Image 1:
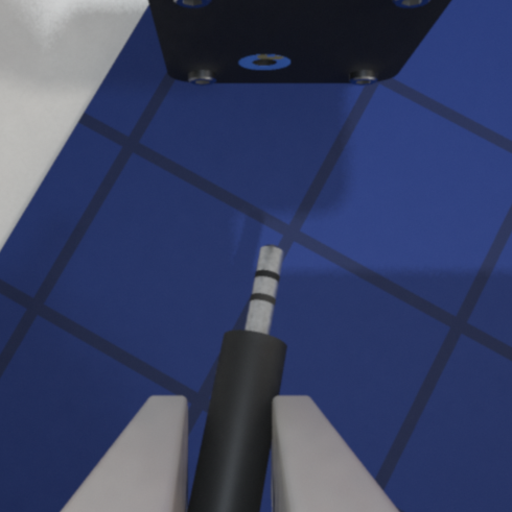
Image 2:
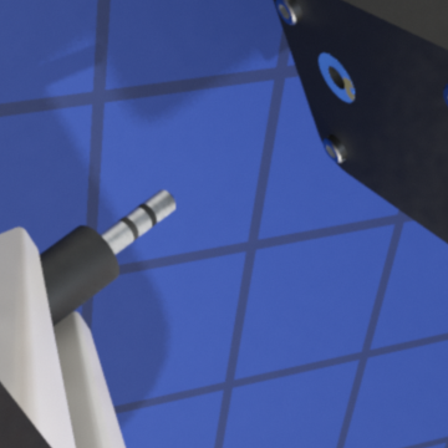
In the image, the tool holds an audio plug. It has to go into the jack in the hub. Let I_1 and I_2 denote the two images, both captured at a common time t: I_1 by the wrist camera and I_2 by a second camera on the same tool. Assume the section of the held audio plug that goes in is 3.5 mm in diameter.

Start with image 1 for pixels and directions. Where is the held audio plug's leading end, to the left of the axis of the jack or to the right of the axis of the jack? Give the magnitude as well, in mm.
1.0 mm right
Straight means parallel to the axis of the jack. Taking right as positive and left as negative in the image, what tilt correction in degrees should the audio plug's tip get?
-10.3°
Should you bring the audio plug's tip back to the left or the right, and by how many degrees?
The left, 10.3°
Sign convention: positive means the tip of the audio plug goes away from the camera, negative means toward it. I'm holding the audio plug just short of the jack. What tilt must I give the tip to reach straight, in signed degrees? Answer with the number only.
-19.4
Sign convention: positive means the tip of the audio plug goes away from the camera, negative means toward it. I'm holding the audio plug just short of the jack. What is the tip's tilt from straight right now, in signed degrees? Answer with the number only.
19.4
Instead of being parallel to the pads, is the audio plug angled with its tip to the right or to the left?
right
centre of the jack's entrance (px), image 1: (264, 62)
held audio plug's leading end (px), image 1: (272, 248)
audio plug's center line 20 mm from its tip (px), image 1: (247, 384)
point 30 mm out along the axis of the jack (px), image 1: (266, 262)
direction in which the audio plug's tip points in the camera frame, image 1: [0.19, -0.86, 0.48]
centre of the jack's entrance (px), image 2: (336, 77)
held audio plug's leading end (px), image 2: (169, 198)
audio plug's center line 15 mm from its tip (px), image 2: (91, 256)
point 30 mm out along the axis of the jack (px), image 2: (154, 202)
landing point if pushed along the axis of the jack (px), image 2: (338, 83)
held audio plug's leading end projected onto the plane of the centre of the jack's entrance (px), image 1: (270, 62)
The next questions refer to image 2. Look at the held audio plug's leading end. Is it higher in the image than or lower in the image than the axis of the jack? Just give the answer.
lower
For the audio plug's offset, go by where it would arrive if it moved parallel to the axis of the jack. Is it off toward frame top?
No
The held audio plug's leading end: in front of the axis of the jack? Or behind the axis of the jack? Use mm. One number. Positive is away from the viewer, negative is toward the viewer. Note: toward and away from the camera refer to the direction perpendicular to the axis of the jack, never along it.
+0.5
